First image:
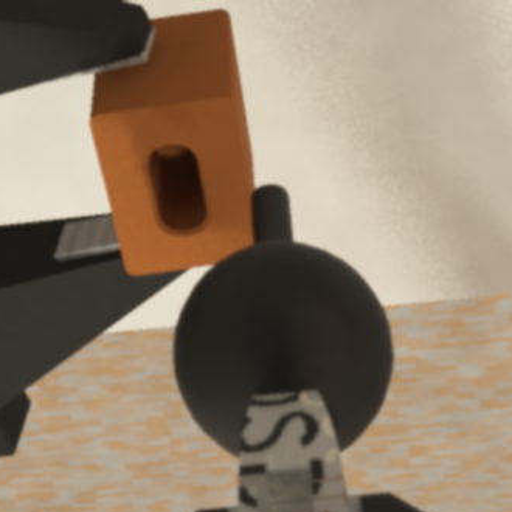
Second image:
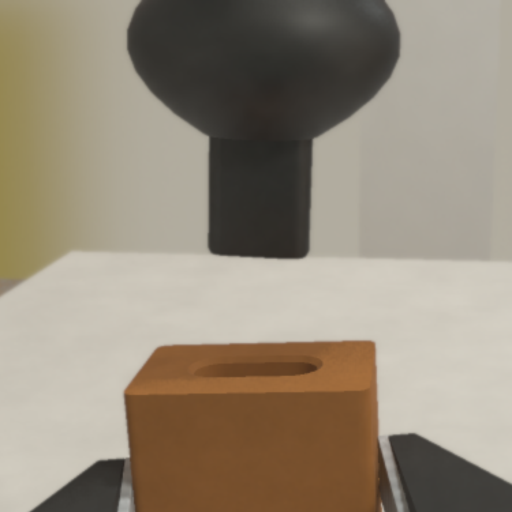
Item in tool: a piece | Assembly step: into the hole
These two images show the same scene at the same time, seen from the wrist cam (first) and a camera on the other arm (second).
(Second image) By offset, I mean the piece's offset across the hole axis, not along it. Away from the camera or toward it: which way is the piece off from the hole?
away
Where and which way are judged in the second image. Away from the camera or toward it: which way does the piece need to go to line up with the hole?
toward
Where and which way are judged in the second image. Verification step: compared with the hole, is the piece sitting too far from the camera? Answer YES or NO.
YES
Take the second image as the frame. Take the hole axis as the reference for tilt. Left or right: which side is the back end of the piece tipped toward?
Right
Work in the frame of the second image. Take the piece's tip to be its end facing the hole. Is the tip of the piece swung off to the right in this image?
No.
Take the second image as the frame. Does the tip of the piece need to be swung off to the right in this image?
Yes.
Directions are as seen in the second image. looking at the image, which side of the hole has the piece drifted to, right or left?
right
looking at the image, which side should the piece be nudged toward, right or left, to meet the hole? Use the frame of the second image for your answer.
left
